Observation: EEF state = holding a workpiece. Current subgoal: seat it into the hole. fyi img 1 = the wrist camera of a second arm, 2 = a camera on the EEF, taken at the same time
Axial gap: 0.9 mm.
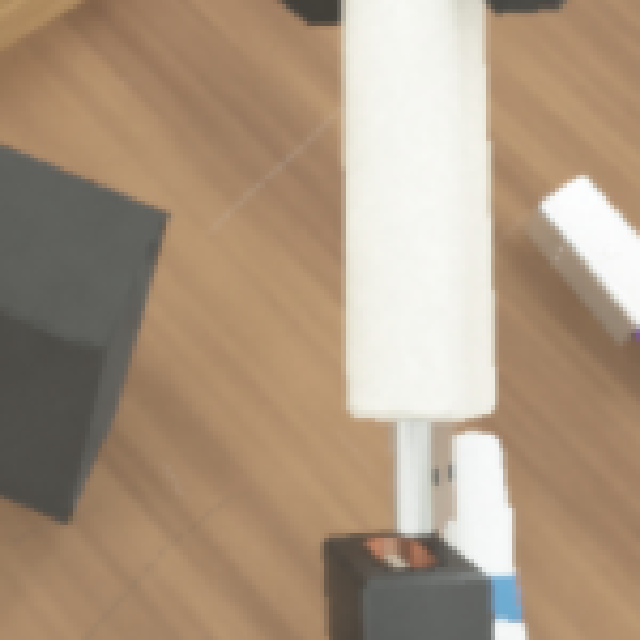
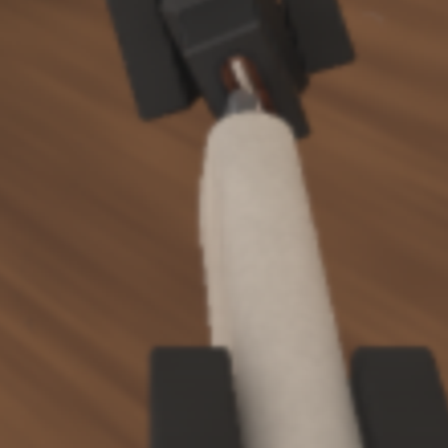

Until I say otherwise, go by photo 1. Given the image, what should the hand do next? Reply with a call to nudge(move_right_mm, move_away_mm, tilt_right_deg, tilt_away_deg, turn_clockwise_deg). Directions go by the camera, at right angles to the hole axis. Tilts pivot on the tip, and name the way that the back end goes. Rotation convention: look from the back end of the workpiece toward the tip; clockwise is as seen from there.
nudge(-1.6, -2.3, -3, -3, -28)
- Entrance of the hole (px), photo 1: [400, 552]
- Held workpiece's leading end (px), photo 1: [425, 528]
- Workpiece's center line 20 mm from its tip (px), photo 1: [419, 210]
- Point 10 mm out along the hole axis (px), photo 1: [389, 386]
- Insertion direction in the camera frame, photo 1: [0.05, 0.99, -0.12]
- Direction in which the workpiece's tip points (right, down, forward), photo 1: [-0.01, 0.99, -0.17]
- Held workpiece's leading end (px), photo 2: [237, 125]
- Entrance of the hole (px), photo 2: [249, 95]
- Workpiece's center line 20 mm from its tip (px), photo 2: [262, 278]
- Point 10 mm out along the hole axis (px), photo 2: [266, 157]
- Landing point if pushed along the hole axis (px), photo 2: [236, 119]
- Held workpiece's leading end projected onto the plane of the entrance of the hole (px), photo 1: [426, 543]

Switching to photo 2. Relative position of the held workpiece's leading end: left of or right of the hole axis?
Left
